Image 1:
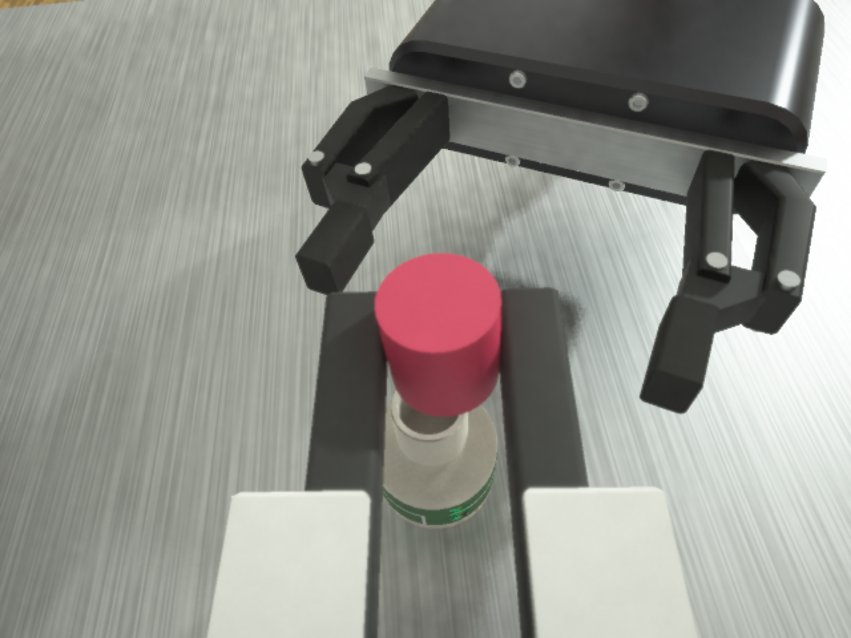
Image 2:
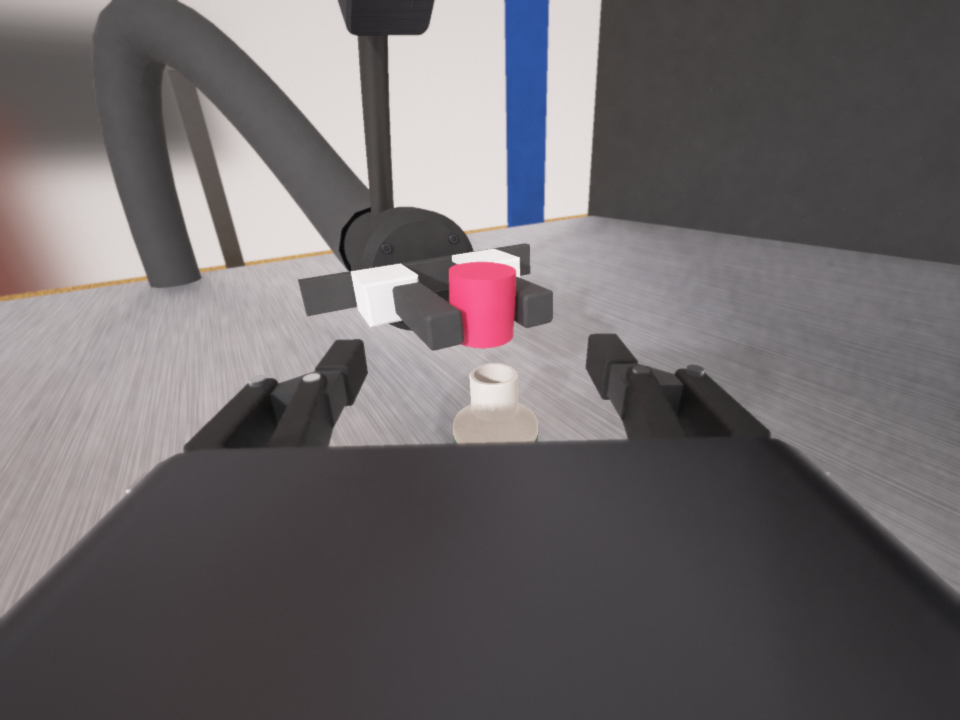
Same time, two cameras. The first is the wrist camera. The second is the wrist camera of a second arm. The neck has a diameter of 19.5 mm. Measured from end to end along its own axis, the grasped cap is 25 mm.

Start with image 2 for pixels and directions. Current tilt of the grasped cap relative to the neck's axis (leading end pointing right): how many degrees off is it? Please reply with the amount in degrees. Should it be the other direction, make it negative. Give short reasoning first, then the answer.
Leading end at (481, 335)
20 mm back along its center line: (482, 284)
If it were straight, that would be at (479, 283)
The difference has a component of 2.8 px right
At about 2.78 px/mm, that's 2.8 / 2.78 = 1.0 mm
Its upper end leans asin(1.0 / 20) = 3° that way, so its leading end points left
=> -3
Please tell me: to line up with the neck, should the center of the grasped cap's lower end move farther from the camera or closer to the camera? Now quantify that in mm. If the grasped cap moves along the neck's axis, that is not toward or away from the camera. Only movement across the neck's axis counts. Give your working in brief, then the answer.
Image 2: leading end at (481, 335), neck at (493, 373)
Image 1: leading end at (445, 369), neck at (429, 404)
Let g be the gap along the axis, d the offset away from image 2's camera, and s the offset to the right in image 2
s ≈ -4.0 mm
In image 2 it looks 14.8 mm out along the axis: 0.88 g + 0.47 d + 0.01 s = 14.8
In image 1 it looks 7.4 mm out along the axis: 0.44 g - 0.77 d + 0.46 s = 7.4
Solving: g = 17.8 mm, d = -1.8 mm
=> farther, 1.8 mm
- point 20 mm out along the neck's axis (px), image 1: (424, 364)
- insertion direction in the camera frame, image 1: [0.05, 0.56, 0.83]
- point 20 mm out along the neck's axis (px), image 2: (492, 327)
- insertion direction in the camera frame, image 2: [0.04, 0.90, 0.43]
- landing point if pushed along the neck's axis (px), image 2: (483, 376)
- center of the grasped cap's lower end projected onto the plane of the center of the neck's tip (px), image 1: (447, 404)
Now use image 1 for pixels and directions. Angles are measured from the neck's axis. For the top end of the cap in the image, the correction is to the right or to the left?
right
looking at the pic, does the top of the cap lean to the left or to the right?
left
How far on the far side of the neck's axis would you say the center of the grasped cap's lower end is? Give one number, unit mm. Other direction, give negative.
-0.3
